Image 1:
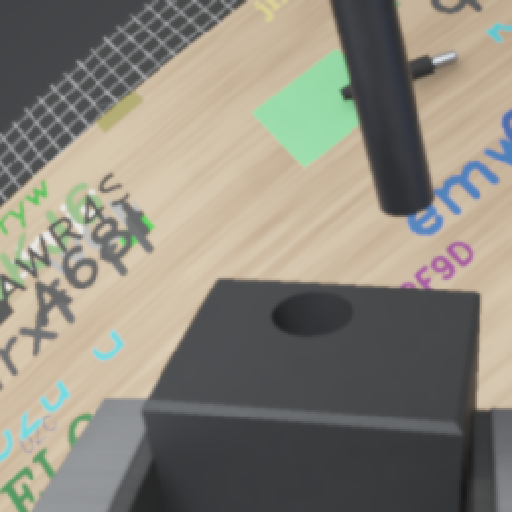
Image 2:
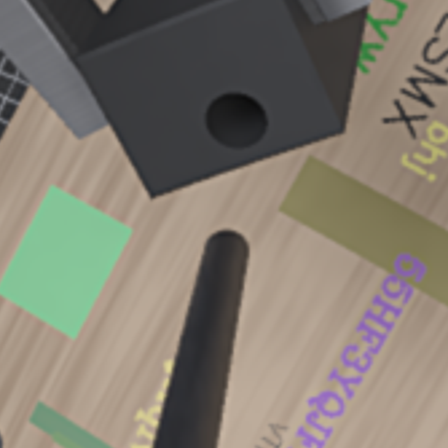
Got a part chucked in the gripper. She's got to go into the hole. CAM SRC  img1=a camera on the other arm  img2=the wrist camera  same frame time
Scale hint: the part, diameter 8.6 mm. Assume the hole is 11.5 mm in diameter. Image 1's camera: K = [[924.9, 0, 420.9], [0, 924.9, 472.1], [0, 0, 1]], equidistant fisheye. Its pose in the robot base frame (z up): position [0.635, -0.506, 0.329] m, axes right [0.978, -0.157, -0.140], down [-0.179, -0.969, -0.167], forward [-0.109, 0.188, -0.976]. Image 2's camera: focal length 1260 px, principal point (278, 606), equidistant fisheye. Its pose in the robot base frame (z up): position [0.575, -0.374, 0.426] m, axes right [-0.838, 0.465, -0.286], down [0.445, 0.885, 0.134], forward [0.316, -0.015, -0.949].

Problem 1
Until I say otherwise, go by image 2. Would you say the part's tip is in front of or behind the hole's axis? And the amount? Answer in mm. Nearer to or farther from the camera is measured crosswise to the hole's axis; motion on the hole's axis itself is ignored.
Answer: behind, 22.6 mm

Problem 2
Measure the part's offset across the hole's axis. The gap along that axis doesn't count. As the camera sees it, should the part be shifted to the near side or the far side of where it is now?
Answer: the near side

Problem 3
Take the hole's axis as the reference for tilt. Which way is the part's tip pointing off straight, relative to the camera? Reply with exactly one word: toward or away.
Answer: away

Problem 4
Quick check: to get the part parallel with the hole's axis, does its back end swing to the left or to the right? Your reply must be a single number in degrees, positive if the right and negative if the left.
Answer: -1.4

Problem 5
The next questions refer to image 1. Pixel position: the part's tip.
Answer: (407, 200)

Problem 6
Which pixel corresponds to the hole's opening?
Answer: (312, 313)

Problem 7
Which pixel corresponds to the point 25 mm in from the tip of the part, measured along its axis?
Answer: (374, 52)

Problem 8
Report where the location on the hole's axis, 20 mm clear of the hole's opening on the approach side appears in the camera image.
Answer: (303, 181)

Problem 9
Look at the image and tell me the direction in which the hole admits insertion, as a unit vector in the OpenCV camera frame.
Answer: [0.00, 0.74, 0.67]

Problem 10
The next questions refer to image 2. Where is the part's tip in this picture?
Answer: (226, 250)

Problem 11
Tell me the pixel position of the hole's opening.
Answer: (236, 120)

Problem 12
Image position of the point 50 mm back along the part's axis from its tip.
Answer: (203, 360)

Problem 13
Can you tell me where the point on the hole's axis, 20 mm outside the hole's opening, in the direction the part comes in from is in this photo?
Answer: (218, 169)

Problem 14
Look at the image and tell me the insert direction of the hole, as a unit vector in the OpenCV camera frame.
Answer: [0.12, -0.72, 0.68]

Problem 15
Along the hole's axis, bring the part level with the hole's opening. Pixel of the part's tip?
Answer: (233, 230)

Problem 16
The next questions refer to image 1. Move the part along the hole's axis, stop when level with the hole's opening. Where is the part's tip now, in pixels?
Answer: (407, 246)

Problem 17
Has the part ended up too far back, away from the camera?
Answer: Yes

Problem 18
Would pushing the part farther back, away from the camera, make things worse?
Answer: Yes
